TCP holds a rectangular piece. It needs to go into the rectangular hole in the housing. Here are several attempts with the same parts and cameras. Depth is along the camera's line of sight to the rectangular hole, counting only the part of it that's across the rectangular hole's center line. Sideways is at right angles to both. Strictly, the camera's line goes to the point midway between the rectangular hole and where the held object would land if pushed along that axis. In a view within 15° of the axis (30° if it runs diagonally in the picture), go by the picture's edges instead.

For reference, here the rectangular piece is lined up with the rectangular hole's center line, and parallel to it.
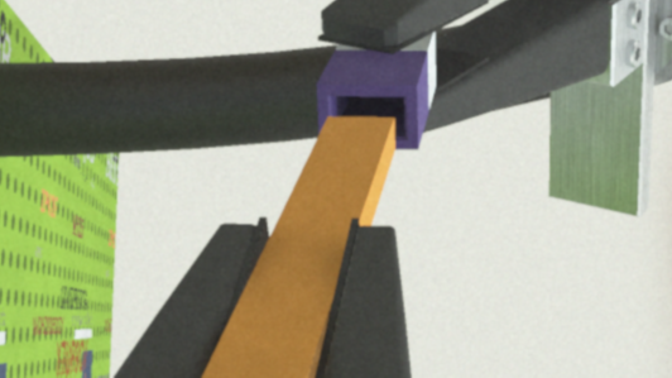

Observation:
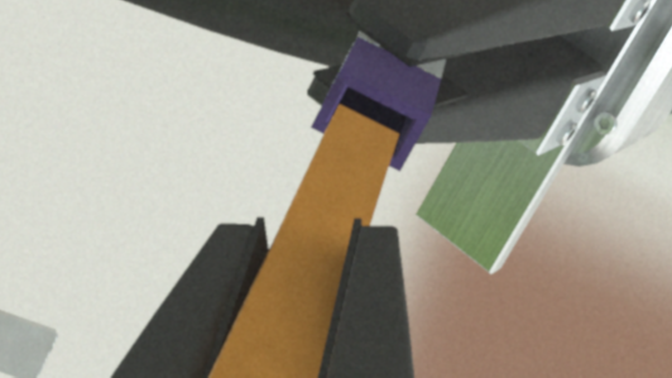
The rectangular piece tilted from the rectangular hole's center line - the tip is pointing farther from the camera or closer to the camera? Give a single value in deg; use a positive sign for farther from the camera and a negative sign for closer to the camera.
0
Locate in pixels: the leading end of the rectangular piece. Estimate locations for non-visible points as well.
(362, 131)
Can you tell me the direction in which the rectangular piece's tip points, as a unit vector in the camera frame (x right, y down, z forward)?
[0.01, -0.30, 0.96]

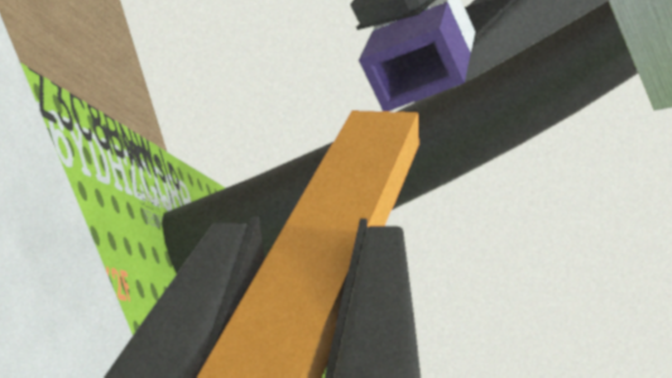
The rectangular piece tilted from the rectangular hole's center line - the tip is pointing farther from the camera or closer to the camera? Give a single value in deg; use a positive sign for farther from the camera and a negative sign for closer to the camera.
-3
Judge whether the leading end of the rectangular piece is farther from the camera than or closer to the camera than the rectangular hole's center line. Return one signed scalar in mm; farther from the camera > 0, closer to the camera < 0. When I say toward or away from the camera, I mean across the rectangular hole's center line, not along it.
-1.2
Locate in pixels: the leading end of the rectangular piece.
(385, 126)
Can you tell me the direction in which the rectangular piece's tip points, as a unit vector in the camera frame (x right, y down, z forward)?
[0.08, -0.32, 0.94]

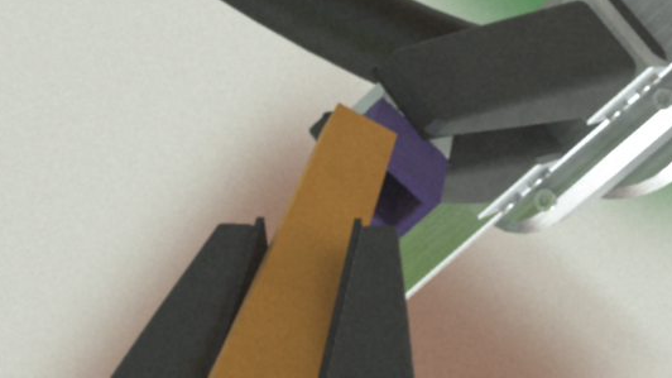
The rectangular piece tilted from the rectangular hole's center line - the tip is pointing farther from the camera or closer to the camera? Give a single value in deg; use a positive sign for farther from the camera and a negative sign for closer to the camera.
0
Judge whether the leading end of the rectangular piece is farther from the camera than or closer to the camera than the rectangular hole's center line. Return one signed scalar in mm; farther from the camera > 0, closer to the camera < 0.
-7.3
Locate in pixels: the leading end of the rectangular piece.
(360, 130)
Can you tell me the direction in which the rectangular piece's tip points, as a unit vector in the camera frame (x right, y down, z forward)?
[0.01, -0.30, 0.95]

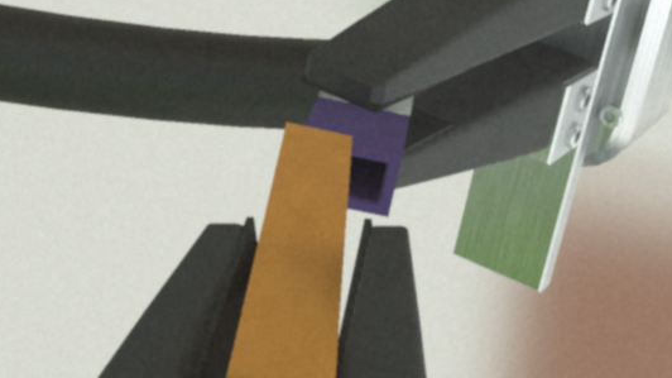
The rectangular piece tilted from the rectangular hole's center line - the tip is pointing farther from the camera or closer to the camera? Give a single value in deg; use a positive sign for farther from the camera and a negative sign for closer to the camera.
4
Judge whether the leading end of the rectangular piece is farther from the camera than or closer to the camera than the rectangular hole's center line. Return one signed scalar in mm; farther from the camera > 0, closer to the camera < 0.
-3.4
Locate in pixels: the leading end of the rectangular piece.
(315, 144)
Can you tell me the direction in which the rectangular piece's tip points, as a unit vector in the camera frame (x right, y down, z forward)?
[-0.13, -0.24, 0.96]

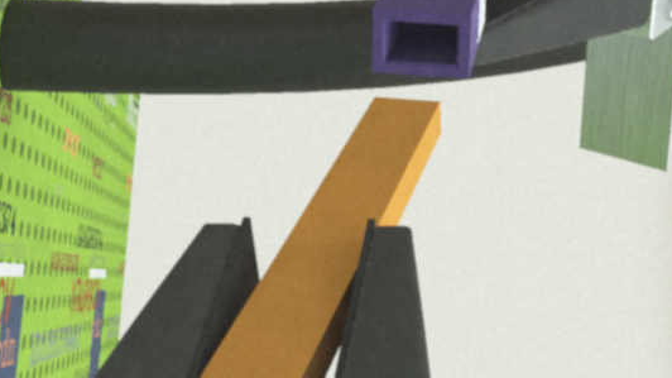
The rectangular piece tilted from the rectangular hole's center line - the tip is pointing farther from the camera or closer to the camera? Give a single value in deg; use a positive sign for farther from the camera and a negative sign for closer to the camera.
-6
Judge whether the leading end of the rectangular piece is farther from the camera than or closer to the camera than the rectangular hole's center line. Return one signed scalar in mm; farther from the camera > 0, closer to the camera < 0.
5.1
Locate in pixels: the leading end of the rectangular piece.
(408, 113)
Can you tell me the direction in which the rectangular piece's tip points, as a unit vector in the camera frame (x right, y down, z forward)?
[0.15, -0.38, 0.91]

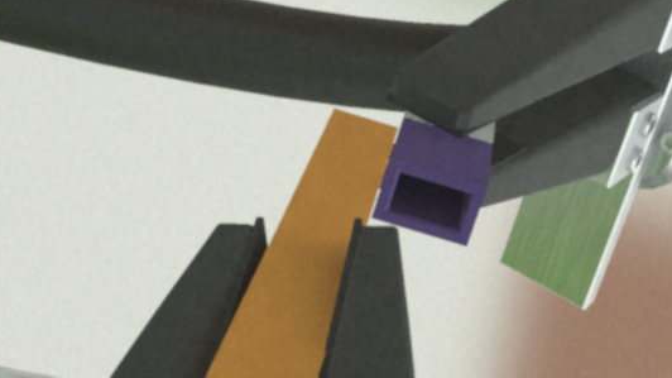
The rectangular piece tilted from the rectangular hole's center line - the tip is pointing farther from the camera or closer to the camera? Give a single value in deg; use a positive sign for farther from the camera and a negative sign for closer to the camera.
0
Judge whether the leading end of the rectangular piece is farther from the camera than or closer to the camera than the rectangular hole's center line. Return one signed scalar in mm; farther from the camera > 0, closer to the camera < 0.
-6.9
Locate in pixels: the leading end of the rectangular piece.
(362, 131)
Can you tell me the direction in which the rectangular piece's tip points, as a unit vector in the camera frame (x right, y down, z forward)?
[0.01, -0.30, 0.96]

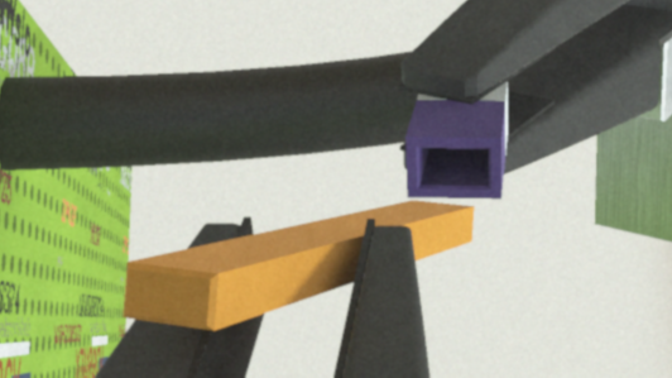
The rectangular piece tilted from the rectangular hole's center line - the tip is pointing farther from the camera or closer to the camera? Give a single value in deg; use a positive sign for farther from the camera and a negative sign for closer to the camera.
18
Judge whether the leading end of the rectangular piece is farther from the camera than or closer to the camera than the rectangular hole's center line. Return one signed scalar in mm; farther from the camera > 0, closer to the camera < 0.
1.6
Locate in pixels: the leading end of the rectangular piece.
(443, 220)
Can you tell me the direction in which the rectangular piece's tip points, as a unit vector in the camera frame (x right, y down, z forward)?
[0.29, 0.07, 0.95]
